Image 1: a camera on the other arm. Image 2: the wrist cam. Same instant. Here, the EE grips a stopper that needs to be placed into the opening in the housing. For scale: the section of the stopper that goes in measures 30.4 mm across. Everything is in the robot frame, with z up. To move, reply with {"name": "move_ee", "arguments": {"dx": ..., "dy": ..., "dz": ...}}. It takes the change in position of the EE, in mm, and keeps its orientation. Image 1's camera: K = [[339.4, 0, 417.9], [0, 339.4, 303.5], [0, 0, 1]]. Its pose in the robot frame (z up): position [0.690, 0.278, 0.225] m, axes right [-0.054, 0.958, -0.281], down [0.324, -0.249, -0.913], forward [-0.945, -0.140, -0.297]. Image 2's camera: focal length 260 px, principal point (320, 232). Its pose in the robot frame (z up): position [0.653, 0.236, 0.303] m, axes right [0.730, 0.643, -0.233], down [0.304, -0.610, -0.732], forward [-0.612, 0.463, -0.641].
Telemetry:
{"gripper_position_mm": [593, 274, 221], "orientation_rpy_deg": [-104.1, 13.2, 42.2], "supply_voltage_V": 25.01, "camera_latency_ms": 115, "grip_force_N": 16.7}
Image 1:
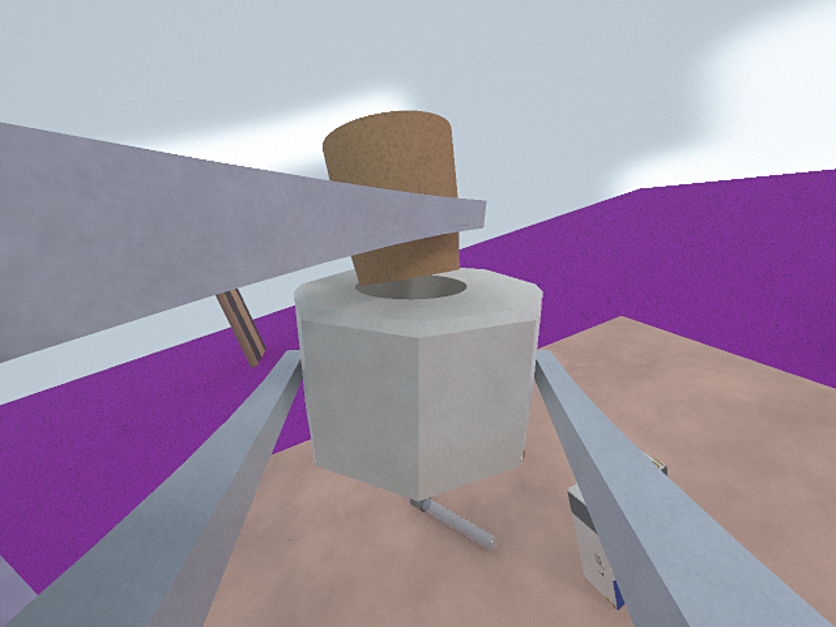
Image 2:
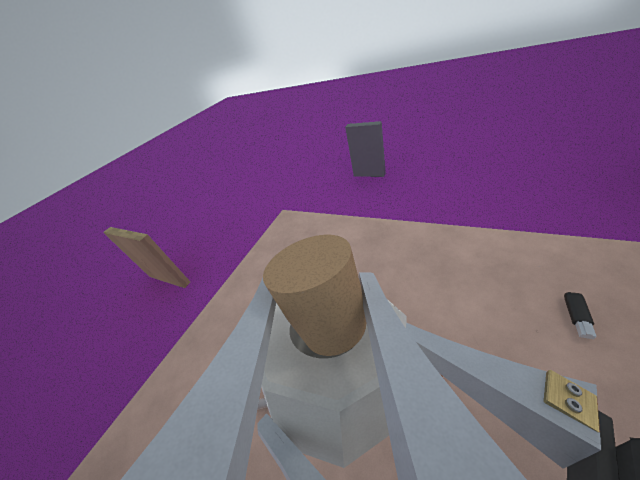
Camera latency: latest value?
115 ms
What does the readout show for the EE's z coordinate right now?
221 mm
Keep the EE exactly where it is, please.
{"name": "move_ee", "arguments": {"dx": 0, "dy": 0, "dz": 0}}
